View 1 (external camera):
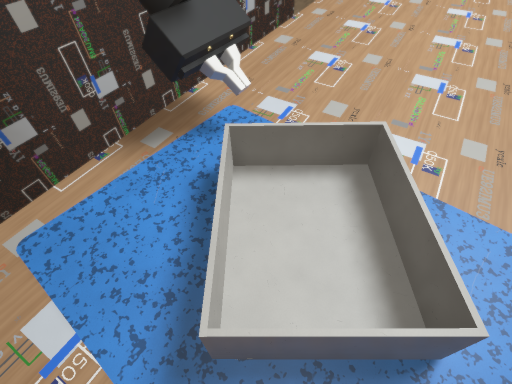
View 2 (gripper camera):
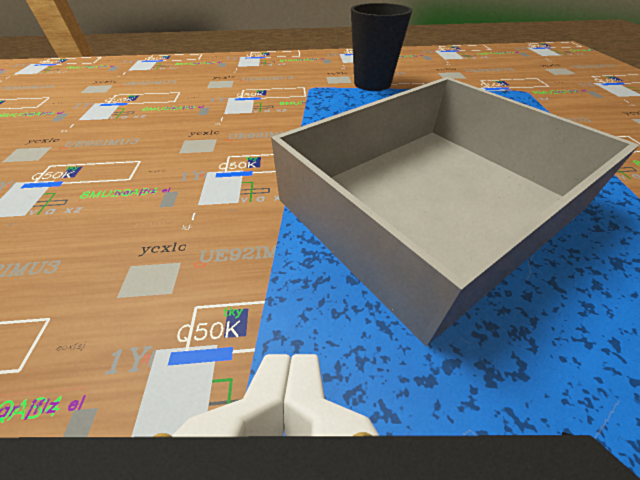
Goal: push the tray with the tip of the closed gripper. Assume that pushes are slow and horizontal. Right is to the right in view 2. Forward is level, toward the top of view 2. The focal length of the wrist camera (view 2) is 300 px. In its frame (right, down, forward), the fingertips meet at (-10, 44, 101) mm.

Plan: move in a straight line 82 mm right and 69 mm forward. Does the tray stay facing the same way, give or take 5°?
No.

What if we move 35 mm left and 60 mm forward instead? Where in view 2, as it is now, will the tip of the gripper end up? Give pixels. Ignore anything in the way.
(225, 241)
